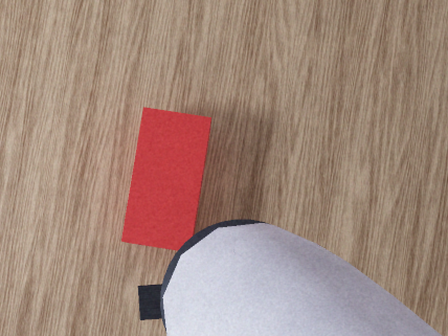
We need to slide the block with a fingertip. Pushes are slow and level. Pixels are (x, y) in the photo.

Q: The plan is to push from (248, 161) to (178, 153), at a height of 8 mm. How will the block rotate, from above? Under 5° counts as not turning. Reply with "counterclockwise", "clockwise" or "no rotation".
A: counterclockwise
